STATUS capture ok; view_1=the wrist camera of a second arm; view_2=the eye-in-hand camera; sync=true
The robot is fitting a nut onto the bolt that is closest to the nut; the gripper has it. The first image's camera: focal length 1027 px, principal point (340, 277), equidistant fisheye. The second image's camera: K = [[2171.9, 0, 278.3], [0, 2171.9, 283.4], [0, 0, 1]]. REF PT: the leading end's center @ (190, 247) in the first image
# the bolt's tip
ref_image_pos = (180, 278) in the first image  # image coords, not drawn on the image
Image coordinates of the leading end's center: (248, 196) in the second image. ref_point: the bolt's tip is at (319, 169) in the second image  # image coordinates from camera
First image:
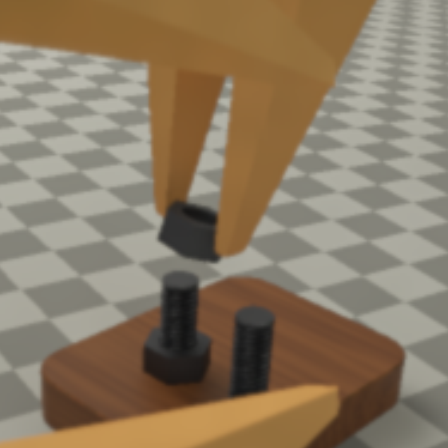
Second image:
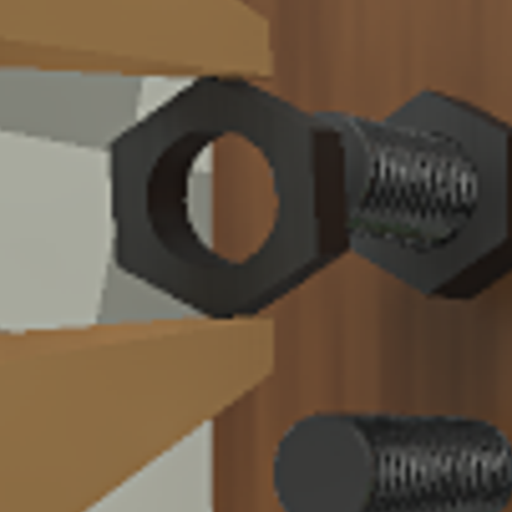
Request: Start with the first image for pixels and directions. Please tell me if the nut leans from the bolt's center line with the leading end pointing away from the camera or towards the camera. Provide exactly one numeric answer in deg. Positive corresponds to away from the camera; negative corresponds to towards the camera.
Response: -5

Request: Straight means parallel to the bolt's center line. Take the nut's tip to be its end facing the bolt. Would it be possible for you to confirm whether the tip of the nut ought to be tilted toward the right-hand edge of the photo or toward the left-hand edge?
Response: It ought to be tilted toward the right-hand edge.

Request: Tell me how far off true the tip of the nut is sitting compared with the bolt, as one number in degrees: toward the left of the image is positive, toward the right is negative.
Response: 15°

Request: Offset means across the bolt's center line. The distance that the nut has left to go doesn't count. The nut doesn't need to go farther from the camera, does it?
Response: Yes, it does.

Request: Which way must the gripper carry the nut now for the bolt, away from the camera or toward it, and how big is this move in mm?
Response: Away from the camera, 2.6 mm.

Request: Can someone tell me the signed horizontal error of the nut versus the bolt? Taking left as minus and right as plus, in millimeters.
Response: +2.1 mm
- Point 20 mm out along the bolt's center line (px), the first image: (184, 205)
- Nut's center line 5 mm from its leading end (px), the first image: (197, 229)
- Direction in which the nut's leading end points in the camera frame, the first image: [-0.36, 0.88, 0.31]
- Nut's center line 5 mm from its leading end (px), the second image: (227, 198)
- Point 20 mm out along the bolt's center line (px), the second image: (179, 139)
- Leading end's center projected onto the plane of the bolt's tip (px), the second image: (315, 209)
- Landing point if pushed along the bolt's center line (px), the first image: (188, 283)

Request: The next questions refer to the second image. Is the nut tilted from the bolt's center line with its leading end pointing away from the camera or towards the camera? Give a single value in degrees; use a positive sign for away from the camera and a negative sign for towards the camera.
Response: 15

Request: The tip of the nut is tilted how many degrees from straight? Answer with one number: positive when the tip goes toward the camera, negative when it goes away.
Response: -15°
